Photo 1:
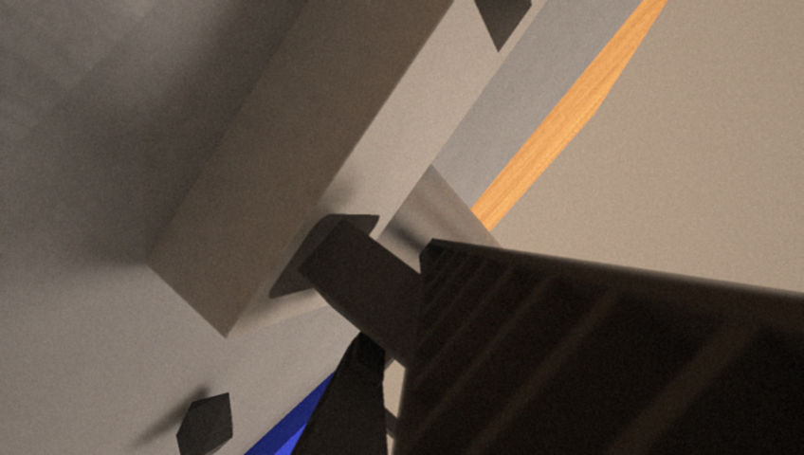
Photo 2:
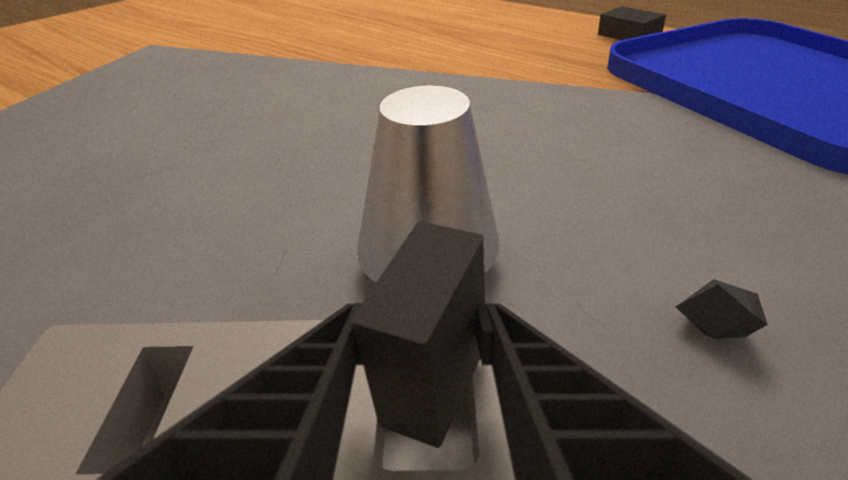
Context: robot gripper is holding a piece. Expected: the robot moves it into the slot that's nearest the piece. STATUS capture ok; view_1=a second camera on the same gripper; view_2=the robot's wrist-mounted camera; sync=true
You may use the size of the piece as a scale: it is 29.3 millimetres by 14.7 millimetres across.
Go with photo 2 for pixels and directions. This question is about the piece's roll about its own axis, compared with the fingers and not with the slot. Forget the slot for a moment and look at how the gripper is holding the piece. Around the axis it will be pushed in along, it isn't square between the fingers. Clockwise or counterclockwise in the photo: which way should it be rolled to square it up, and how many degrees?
counterclockwise, 24 degrees
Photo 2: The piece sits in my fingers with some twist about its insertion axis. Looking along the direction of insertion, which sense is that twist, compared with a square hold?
Clockwise
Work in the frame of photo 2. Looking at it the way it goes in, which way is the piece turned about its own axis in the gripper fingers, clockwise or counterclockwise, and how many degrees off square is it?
24° clockwise
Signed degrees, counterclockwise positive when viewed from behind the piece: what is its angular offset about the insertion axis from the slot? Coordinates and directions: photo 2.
-24
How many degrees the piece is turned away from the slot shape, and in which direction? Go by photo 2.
24° clockwise
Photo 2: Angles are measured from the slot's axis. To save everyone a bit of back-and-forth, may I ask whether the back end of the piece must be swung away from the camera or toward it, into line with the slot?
Away
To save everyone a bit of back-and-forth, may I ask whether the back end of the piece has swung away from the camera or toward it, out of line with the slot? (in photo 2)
Toward
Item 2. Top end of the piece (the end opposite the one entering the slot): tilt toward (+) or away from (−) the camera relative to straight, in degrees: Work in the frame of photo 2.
6°
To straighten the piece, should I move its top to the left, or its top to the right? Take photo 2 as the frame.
Top to the right
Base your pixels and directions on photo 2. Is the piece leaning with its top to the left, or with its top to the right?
Top to the left
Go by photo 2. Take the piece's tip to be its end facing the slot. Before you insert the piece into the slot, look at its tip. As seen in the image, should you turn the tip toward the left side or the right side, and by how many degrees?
The left side, 4 degrees
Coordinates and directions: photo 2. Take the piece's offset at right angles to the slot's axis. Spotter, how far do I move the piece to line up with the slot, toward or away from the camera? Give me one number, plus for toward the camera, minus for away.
+2 mm
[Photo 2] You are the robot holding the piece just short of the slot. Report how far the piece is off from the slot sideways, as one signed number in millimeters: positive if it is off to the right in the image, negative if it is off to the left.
+2 mm
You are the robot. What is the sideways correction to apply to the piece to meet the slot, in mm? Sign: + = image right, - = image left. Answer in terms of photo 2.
-2 mm
